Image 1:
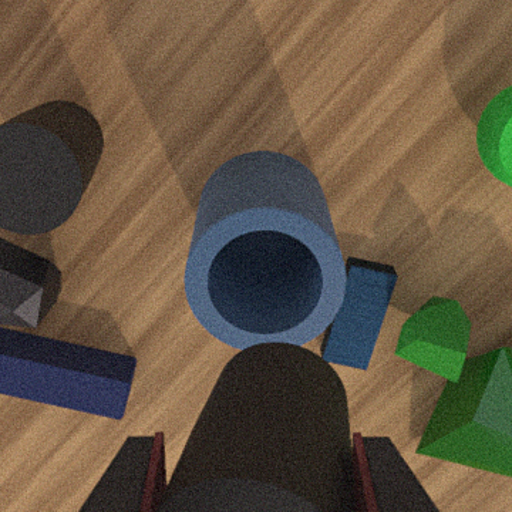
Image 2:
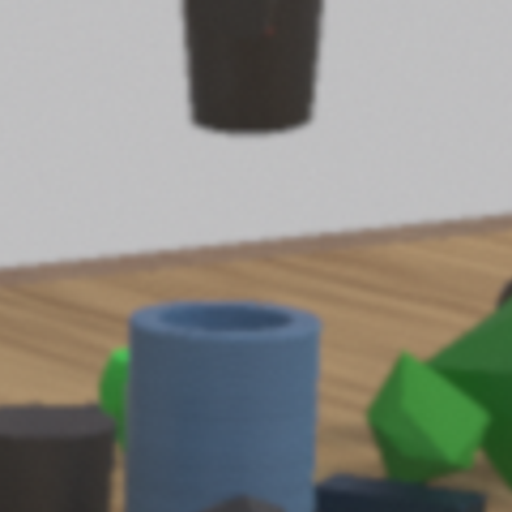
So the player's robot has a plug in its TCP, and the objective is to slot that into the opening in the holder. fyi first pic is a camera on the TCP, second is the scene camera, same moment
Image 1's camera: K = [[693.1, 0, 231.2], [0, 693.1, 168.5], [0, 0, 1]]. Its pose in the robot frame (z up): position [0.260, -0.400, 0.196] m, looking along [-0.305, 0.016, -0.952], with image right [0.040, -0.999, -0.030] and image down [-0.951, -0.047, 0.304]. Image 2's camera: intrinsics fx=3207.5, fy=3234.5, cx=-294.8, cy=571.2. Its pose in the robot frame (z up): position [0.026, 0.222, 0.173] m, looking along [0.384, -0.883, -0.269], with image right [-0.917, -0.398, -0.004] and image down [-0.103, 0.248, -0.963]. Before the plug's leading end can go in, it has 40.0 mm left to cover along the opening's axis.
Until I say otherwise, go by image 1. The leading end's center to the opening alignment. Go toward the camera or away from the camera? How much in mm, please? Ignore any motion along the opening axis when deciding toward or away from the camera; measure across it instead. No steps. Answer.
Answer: toward, 3.4 mm
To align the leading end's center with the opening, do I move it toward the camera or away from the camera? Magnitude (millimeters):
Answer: toward, 3.4 mm
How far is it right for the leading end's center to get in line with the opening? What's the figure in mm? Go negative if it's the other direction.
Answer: -2.2
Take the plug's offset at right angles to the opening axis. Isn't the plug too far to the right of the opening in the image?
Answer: Yes
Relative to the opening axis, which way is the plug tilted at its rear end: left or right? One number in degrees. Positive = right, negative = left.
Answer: -8.9
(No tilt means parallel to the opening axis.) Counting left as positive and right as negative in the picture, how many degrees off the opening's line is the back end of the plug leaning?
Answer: 8.9°
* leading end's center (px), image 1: (281, 399)
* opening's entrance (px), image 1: (264, 283)
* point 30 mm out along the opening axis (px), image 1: (267, 353)
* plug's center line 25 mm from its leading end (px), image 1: (261, 501)
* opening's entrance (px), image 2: (224, 318)
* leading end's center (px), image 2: (251, 118)
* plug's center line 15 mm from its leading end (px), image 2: (252, 43)
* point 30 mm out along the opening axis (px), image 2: (230, 169)
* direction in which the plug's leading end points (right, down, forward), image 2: [0.06, 0.91, 0.41]
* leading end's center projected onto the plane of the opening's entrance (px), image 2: (243, 316)
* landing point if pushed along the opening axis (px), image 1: (274, 295)
